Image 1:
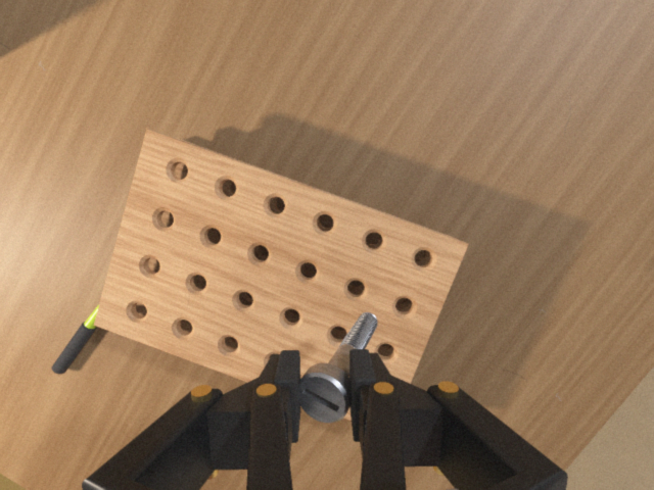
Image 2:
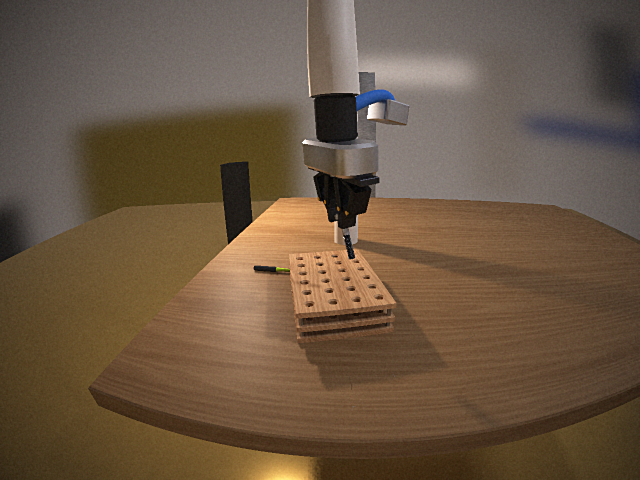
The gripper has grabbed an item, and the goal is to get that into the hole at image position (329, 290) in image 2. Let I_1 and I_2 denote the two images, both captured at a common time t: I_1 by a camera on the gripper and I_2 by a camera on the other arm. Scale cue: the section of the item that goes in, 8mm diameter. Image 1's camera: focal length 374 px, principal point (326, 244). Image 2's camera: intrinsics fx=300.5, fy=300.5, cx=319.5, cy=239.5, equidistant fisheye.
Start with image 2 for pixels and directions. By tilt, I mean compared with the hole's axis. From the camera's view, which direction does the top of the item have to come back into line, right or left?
Right
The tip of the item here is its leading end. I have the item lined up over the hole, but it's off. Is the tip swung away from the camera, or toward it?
Toward the camera.
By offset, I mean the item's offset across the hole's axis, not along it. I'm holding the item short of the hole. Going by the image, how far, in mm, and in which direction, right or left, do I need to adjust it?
25.0 mm, left
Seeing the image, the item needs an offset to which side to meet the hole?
The left
